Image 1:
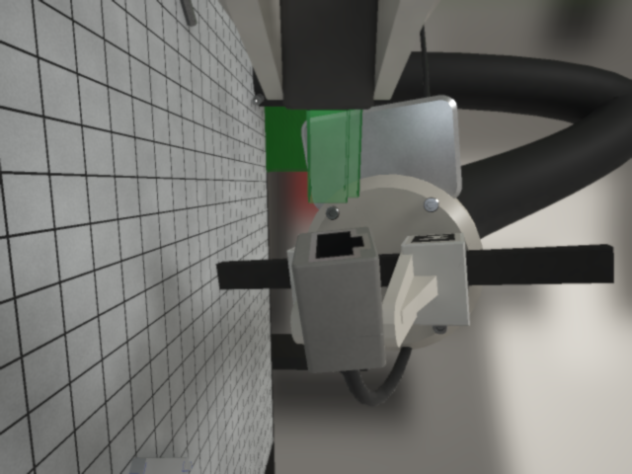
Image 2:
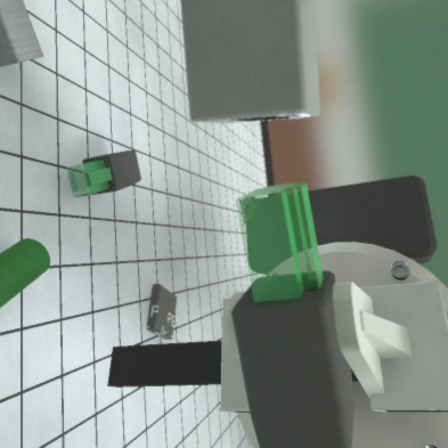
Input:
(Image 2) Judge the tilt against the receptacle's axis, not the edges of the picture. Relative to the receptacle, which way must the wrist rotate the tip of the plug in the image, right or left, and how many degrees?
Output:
Right, 6 degrees

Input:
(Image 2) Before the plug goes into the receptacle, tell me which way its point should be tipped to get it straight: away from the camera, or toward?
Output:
Toward

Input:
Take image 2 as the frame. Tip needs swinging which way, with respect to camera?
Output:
Toward the camera.

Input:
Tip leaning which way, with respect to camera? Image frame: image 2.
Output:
Away from the camera.

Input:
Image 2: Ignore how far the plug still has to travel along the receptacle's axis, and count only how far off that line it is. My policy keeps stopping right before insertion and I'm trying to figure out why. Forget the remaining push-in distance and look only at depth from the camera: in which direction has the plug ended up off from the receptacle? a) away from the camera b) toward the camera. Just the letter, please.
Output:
a
